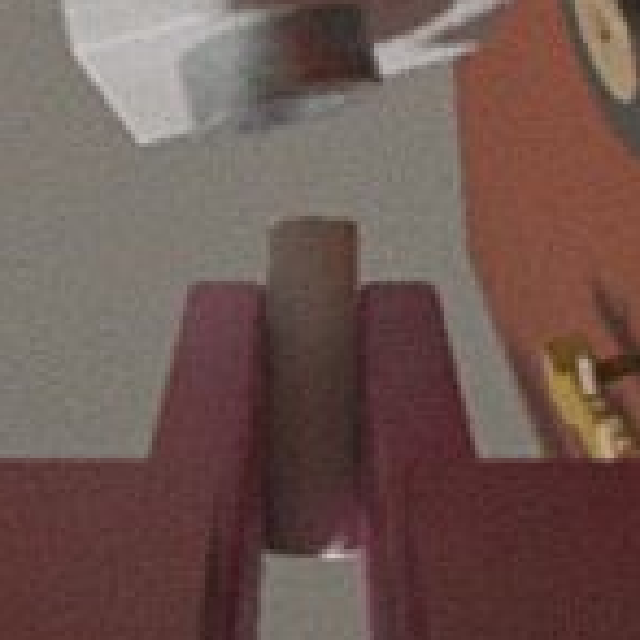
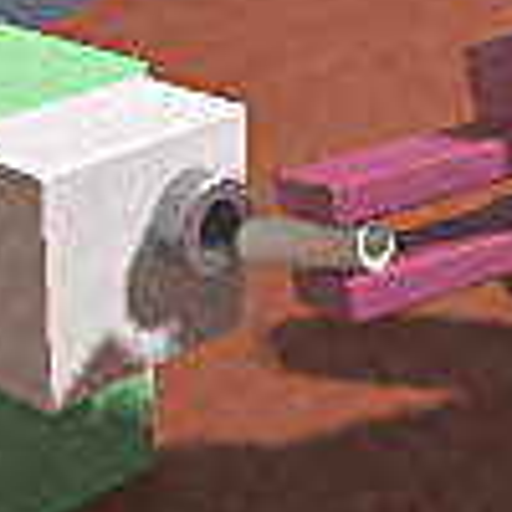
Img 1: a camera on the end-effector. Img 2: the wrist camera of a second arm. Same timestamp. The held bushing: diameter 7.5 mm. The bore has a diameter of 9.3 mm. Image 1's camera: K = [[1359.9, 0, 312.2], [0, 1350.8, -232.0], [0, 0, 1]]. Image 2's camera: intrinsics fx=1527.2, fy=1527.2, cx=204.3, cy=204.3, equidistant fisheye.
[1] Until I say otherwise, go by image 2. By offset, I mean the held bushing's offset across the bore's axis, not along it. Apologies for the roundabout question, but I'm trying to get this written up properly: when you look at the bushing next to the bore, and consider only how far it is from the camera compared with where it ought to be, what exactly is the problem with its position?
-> It's too close to the camera
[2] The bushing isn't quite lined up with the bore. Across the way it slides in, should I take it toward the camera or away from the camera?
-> away
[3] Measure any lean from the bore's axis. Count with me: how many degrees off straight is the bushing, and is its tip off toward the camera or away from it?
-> 9 degrees, away from the camera.
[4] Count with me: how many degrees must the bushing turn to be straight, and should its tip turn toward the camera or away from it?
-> 9 degrees, toward the camera.
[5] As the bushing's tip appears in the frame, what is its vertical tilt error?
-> Tip tilted down
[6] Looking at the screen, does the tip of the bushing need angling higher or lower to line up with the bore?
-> Higher
